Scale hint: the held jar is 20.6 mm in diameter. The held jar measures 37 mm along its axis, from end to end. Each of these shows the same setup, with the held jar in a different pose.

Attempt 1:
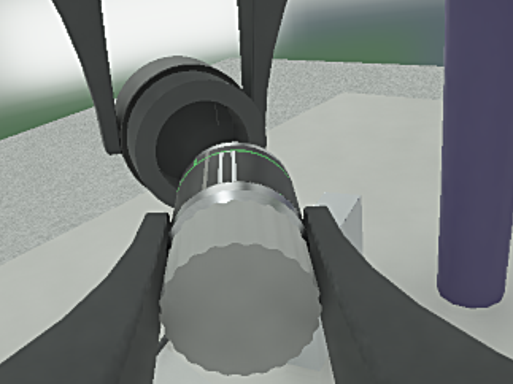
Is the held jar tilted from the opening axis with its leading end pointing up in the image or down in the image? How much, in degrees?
Up, 1°

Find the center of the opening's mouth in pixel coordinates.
(203, 149)

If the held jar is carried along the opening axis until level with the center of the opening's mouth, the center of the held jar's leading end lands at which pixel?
(194, 149)

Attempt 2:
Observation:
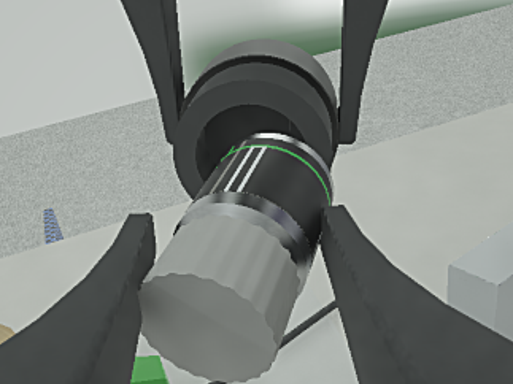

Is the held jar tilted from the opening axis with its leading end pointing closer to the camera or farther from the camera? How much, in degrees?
Closer, 8°

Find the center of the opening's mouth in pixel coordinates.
(250, 159)

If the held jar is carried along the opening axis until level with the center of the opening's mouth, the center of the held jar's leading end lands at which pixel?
(281, 159)

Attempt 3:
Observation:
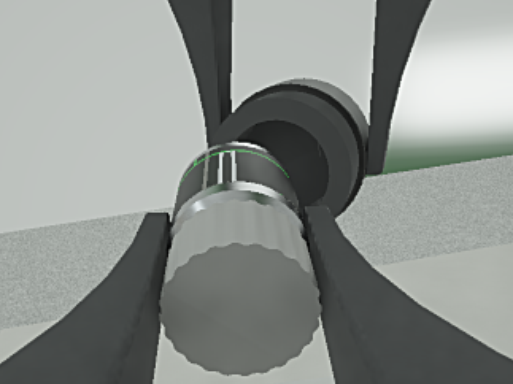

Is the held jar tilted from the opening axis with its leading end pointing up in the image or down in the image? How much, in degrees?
Up, 6°

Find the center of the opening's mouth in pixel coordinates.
(276, 173)

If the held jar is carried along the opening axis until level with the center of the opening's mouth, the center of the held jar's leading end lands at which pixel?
(262, 170)

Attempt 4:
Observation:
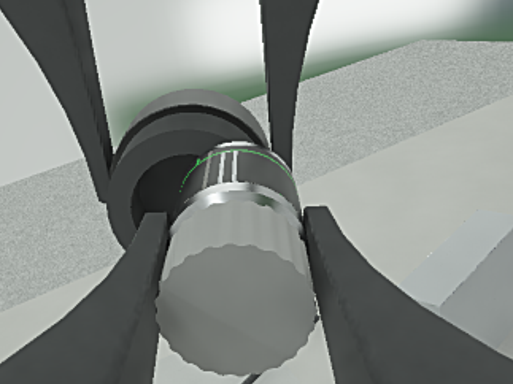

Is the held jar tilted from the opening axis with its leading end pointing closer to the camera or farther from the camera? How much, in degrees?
0°

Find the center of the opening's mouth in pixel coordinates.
(189, 210)

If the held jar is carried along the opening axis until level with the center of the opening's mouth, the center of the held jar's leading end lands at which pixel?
(238, 191)

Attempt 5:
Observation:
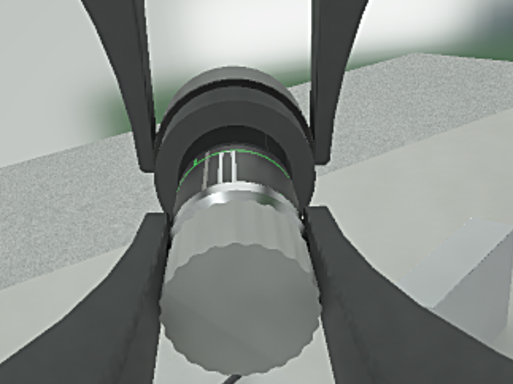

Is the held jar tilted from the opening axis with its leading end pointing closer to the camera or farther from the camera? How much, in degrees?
0°

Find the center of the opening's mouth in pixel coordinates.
(235, 181)

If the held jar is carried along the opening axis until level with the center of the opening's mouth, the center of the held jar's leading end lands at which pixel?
(235, 181)

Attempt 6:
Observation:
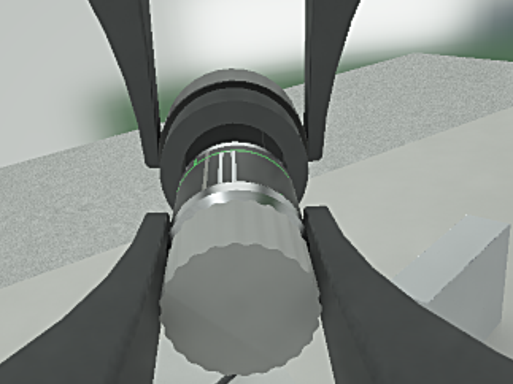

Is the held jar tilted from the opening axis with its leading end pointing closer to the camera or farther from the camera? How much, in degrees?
0°

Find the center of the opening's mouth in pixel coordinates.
(234, 175)

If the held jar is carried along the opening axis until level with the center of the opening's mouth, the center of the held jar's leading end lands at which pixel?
(234, 165)
